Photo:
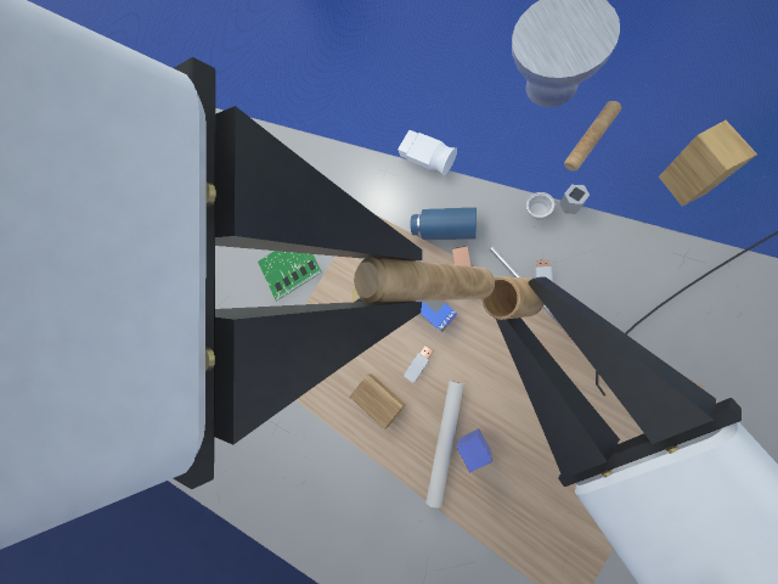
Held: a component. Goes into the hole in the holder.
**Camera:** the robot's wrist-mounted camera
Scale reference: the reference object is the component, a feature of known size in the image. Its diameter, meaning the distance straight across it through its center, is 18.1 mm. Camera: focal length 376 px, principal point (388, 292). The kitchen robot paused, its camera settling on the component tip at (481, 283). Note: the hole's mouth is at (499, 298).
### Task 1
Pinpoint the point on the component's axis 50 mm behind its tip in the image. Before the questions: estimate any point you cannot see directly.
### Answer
(430, 281)
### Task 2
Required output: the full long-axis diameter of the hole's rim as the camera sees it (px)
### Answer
37 px
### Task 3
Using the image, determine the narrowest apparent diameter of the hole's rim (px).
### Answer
33 px
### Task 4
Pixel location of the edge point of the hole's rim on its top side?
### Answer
(499, 279)
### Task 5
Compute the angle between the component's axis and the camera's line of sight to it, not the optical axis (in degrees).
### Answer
29°
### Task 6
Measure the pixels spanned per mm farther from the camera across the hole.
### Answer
1.6
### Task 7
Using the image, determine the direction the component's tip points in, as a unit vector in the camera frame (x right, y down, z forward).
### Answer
[0.67, 0.00, 0.74]
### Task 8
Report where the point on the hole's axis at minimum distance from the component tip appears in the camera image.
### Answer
(498, 298)
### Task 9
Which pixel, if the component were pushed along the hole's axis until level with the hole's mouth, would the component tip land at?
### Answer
(482, 283)
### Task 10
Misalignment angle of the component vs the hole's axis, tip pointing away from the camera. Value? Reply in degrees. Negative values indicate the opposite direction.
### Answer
4
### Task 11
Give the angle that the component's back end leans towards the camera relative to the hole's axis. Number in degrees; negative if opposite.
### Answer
4
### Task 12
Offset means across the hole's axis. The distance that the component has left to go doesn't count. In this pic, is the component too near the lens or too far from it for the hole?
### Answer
Too far
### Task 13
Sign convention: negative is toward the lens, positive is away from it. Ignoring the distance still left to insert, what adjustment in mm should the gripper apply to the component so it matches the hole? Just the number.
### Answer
-10.7
